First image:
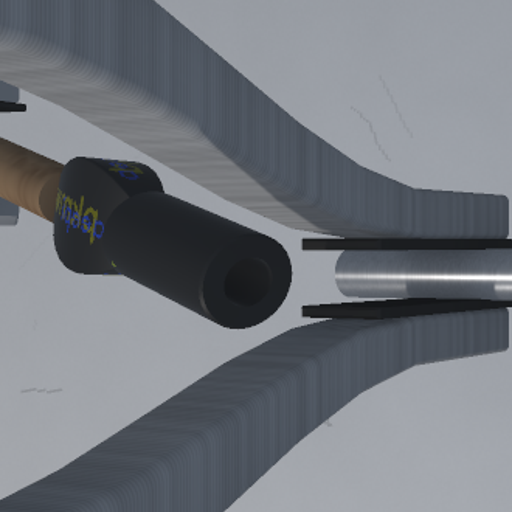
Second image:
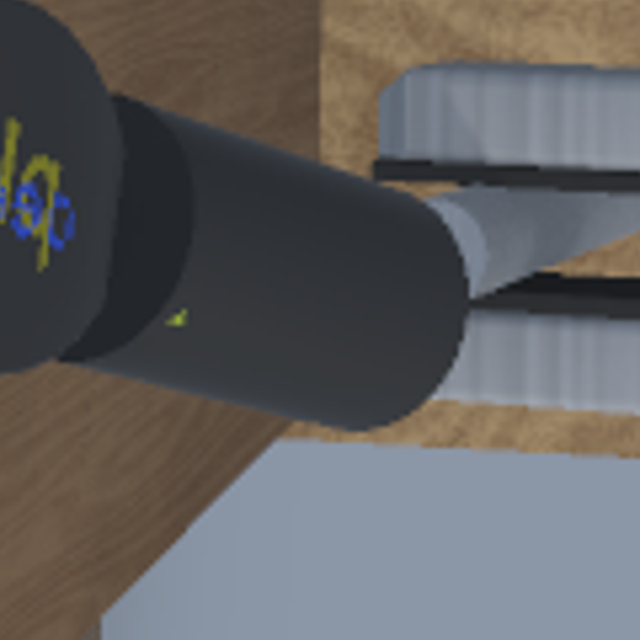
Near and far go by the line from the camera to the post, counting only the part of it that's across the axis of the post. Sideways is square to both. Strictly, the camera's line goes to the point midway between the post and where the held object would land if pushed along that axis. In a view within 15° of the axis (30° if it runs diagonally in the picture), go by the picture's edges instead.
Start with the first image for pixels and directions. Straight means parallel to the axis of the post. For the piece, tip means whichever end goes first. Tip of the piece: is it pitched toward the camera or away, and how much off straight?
Toward, 16°
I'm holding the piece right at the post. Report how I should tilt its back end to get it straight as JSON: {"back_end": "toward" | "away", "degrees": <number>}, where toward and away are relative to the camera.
{"back_end": "toward", "degrees": 16}
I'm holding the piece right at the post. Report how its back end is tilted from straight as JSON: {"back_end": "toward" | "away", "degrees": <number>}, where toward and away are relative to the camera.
{"back_end": "away", "degrees": 16}
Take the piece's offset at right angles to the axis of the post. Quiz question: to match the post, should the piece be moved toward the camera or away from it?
Away from it
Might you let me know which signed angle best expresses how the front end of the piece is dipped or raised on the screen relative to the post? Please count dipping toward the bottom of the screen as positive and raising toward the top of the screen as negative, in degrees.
+15°
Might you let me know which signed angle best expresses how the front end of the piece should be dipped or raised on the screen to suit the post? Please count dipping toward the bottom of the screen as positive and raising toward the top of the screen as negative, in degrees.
-15°
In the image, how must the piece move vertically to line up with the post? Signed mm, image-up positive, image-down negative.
+1.2 mm
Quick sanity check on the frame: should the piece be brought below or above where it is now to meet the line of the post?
Above
